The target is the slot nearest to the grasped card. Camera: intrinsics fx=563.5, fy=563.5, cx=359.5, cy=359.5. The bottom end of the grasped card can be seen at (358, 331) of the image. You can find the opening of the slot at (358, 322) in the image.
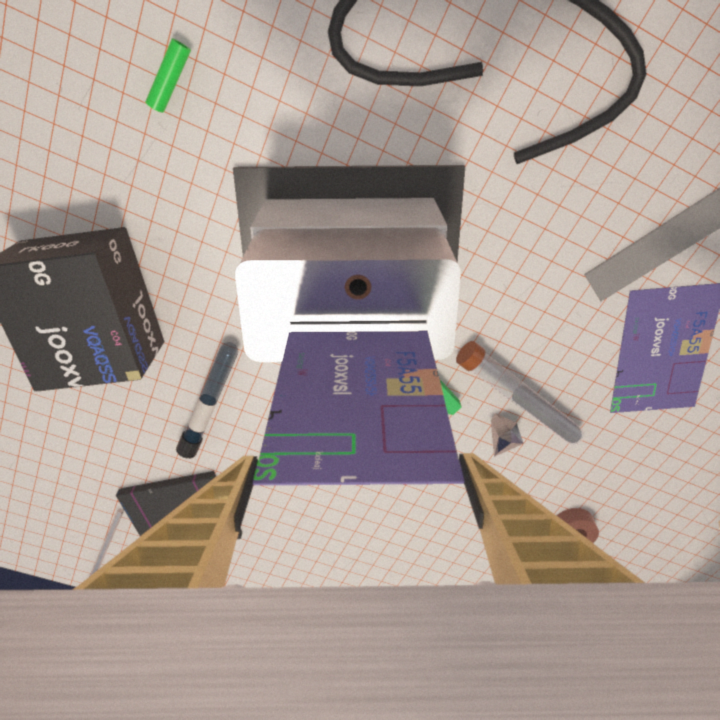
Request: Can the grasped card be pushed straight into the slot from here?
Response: Yes. It's lined up and straight, so guide it straight in.
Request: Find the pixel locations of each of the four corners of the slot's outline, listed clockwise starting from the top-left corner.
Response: (292, 321), (424, 320), (424, 323), (292, 324)
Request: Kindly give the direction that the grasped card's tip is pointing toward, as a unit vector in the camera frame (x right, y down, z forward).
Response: [0.00, -0.50, 0.87]
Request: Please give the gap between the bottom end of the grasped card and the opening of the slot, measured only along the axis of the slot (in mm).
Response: 7.8 mm
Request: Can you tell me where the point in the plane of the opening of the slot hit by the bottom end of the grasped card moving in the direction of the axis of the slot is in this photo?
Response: (358, 322)
